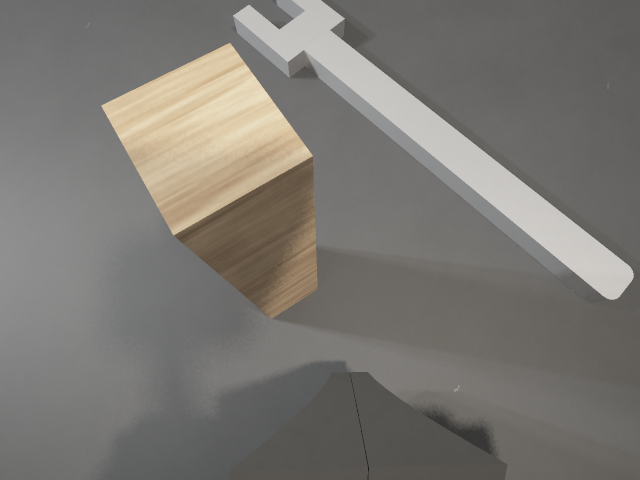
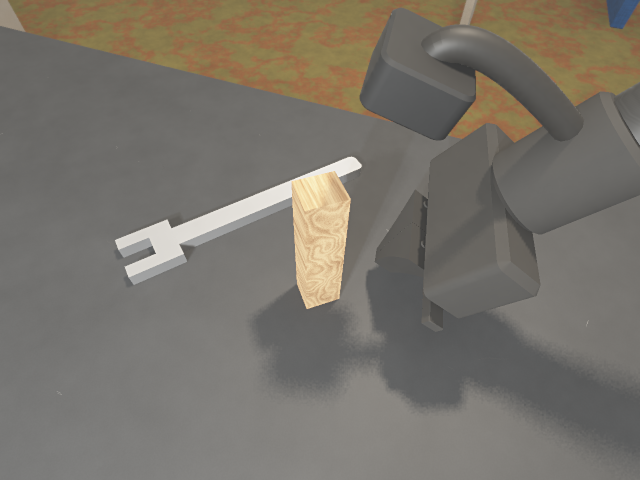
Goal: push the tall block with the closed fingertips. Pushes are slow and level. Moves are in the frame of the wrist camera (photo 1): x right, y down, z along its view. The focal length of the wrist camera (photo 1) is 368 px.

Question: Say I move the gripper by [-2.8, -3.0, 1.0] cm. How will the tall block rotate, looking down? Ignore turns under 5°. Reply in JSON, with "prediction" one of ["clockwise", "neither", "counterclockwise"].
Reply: {"prediction": "clockwise"}
